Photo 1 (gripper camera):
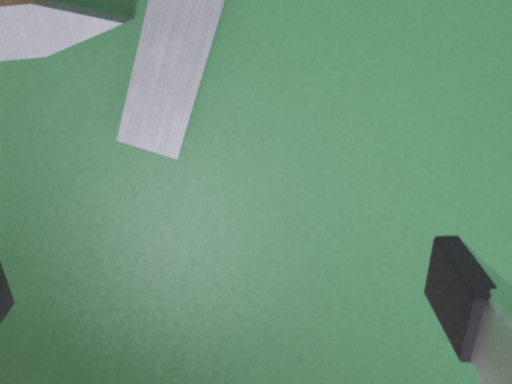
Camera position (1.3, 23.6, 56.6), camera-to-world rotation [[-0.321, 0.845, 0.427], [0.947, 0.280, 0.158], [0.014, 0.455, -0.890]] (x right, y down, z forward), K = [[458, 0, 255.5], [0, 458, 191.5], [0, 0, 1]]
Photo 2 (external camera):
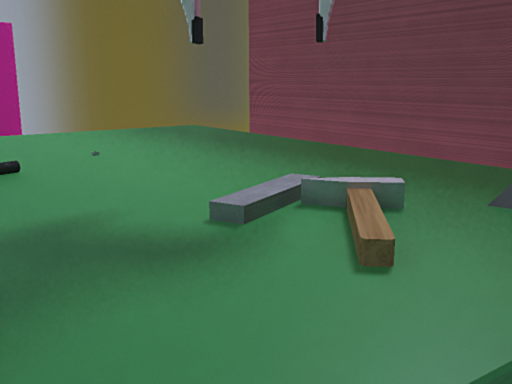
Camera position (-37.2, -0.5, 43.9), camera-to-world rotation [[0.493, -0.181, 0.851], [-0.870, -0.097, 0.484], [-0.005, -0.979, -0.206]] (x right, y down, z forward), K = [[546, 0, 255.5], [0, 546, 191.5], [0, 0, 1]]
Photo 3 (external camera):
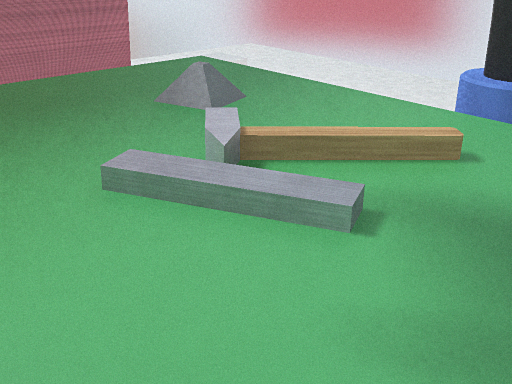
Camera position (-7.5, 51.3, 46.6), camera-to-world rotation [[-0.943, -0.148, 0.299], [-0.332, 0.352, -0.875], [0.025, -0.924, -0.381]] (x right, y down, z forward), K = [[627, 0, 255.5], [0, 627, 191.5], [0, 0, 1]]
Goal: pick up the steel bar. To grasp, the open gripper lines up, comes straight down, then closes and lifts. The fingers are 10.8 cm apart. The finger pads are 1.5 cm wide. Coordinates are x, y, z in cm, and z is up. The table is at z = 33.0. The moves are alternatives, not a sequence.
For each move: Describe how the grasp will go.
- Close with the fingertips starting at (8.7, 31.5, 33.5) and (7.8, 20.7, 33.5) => A finger hits the steel bar on the way in.
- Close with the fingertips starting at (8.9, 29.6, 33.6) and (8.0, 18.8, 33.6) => It swings in the fingers, since they grip too far from its center of mass.
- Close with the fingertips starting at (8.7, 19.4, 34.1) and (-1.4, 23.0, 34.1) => A finger hits the steel bar on the way in.
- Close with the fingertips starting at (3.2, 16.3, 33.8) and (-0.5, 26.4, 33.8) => It swings in the fingers, since they grip too far from its center of mass.
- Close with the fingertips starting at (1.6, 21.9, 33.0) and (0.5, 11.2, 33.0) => A finger hits the hammer on the way in.
